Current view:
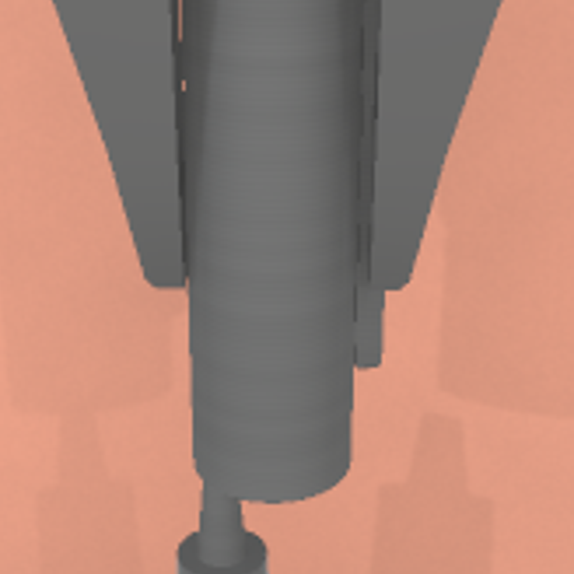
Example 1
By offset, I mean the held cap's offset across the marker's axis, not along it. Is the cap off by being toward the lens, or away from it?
Toward the lens, 5 mm.

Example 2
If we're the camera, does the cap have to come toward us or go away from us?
away from us

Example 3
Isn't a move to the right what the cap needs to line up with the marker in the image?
No
